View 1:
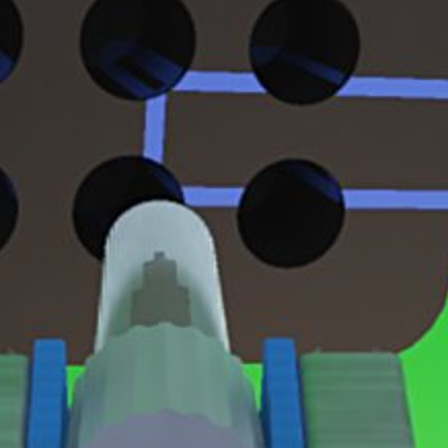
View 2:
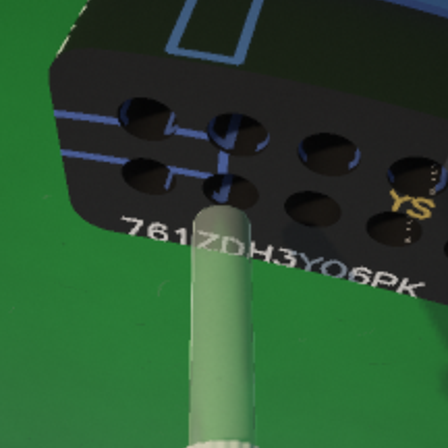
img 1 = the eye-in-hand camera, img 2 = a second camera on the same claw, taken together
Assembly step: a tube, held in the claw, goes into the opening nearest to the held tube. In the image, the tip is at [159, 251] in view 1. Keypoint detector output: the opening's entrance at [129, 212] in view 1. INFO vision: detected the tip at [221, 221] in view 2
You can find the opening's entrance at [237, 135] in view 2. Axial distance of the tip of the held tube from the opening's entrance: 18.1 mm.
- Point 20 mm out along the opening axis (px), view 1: [177, 264]
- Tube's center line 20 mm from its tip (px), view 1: [161, 322]
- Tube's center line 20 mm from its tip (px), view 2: [222, 333]
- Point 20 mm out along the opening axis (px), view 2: [212, 226]
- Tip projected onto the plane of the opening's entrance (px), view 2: [243, 139]
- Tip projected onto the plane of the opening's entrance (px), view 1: [117, 205]

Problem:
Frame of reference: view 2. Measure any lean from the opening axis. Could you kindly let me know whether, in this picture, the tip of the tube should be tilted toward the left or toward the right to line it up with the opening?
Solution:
The tip should be tilted toward the right.

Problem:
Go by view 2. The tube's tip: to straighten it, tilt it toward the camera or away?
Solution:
Toward, by 2°.

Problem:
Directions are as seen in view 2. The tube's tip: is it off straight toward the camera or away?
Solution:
Away, by 2°.

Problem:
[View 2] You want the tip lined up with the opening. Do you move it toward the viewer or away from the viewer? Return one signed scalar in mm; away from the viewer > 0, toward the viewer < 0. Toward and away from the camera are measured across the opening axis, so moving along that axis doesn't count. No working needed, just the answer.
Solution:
-1

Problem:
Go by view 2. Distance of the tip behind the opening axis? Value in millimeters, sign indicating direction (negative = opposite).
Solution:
1

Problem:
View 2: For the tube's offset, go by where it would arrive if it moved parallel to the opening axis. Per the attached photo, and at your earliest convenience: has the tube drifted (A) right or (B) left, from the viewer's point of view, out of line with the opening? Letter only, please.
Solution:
A

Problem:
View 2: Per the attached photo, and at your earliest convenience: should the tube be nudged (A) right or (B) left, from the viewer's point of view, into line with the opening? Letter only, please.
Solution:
B

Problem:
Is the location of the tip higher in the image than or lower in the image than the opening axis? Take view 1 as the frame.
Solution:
Higher

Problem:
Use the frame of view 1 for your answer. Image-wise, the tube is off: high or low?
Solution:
High
